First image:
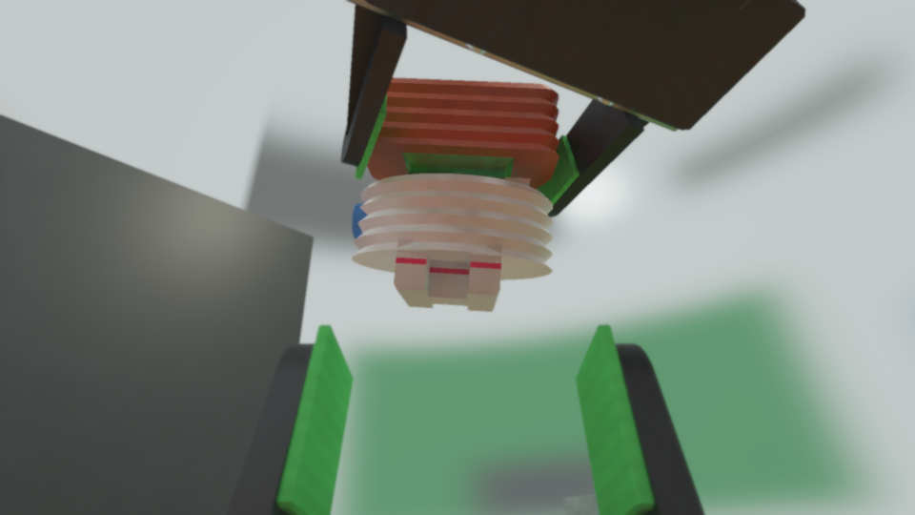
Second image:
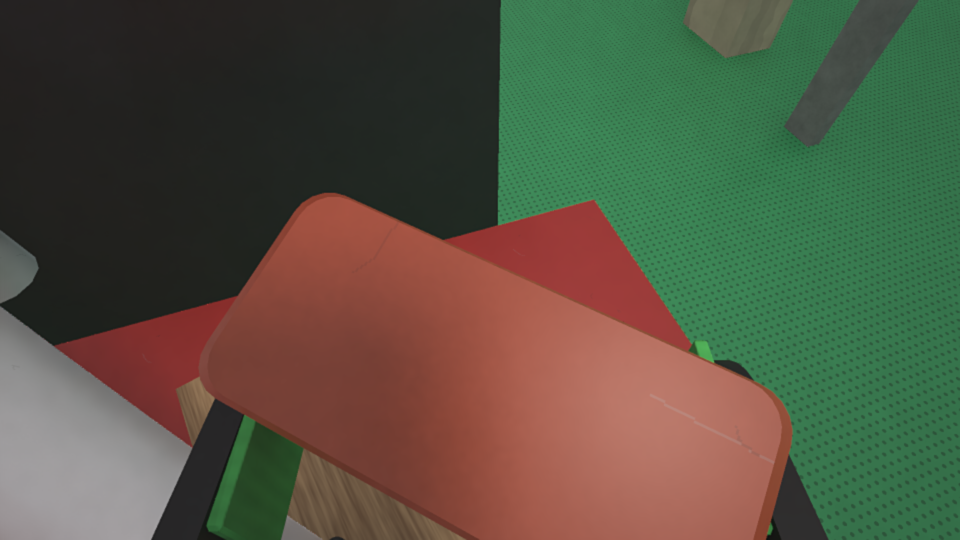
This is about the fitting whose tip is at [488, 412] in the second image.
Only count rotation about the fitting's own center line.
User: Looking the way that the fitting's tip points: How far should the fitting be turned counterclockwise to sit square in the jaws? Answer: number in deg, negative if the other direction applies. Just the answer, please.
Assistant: 26.0
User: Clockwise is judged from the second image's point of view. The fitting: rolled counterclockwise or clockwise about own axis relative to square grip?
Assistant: Clockwise
